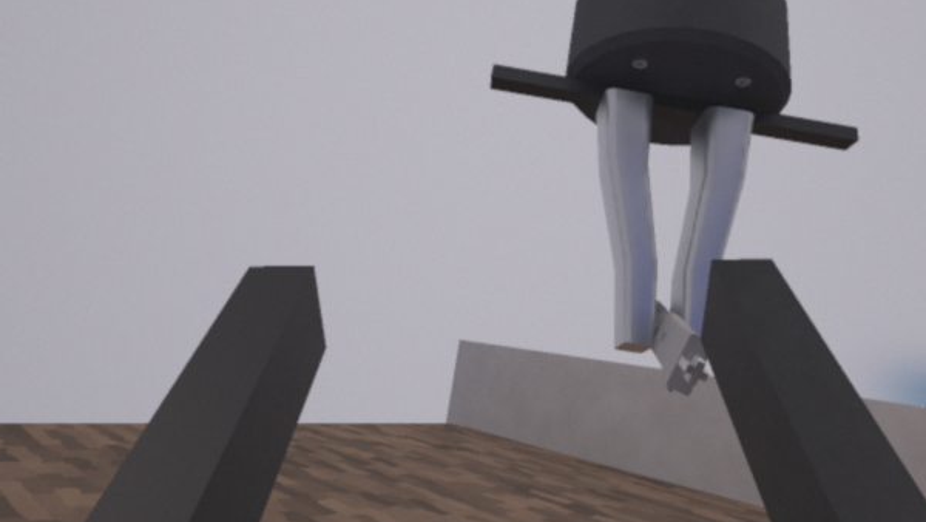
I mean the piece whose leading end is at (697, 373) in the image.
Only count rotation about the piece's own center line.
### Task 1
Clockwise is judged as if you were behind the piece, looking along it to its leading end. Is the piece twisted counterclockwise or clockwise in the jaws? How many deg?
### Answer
Counterclockwise, 17.9°
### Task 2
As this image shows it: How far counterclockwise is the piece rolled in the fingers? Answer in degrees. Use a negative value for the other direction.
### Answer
-17.9
